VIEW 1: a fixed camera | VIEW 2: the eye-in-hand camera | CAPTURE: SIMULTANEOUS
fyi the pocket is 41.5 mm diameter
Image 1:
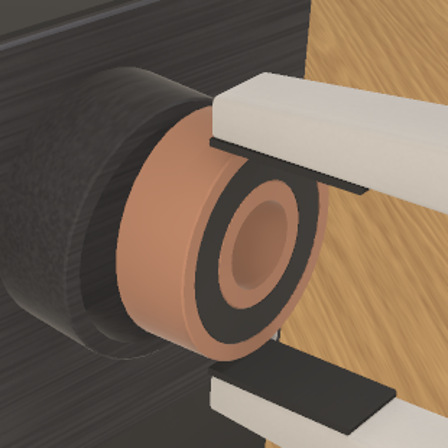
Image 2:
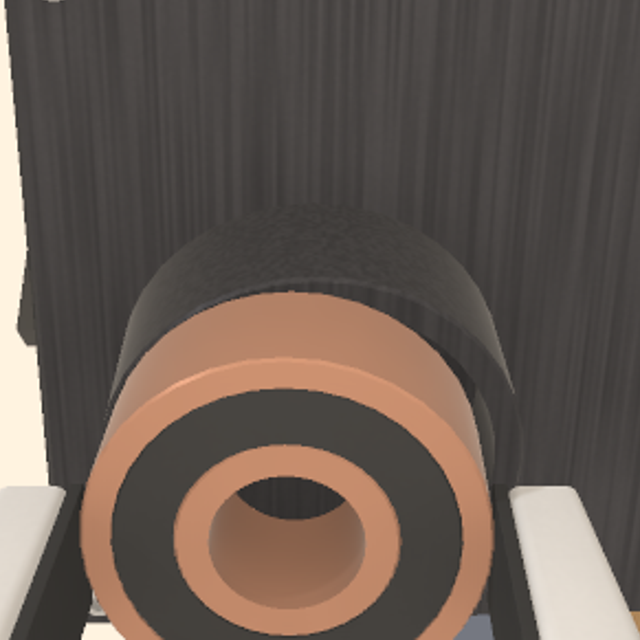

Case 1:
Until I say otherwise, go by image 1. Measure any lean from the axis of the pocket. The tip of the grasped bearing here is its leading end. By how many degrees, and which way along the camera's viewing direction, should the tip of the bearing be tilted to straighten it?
2° away from the camera

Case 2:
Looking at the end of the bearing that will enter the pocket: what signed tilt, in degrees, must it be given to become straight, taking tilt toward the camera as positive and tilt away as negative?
-2°

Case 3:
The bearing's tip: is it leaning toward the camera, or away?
toward

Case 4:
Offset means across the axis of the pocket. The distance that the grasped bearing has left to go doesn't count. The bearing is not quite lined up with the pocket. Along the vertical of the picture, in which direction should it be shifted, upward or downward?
Downward

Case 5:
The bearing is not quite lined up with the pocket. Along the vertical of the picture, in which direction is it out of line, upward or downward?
Upward

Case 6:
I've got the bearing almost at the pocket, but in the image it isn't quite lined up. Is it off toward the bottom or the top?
top

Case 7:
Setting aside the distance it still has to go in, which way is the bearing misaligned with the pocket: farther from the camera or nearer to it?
Farther

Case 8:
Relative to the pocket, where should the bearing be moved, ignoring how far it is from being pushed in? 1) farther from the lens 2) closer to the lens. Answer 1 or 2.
2

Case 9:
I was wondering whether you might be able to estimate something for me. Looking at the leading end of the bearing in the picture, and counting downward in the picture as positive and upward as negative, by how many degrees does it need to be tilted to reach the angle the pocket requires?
-5°

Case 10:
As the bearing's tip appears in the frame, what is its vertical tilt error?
Tip tilted down
